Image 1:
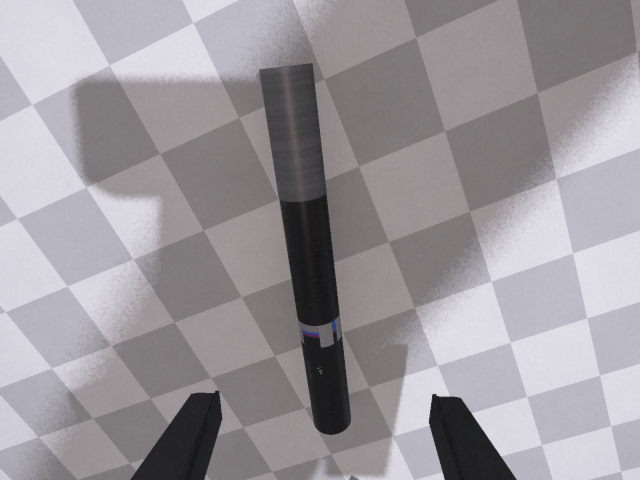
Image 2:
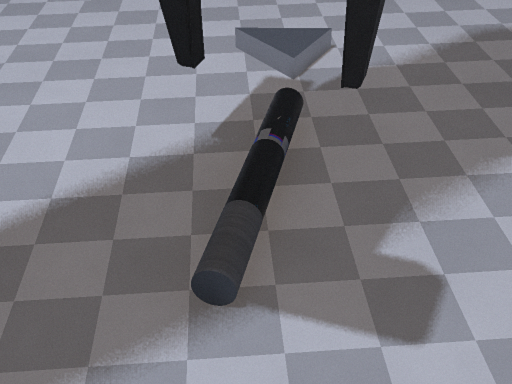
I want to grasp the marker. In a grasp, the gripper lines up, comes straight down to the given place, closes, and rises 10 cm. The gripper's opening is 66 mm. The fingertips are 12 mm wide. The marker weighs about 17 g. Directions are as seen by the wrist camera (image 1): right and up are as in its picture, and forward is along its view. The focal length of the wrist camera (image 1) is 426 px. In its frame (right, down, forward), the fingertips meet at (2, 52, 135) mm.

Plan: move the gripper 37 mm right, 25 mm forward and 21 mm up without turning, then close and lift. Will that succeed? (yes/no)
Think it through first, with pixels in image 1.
Open fingertips: (335, 322) and (512, 325)
Their height above the table: 10 mm
Way in: a finger hits the marker at (320, 343).
Answer: no

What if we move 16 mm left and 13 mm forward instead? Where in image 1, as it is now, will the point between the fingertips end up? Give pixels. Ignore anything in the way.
(278, 391)

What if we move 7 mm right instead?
(348, 406)
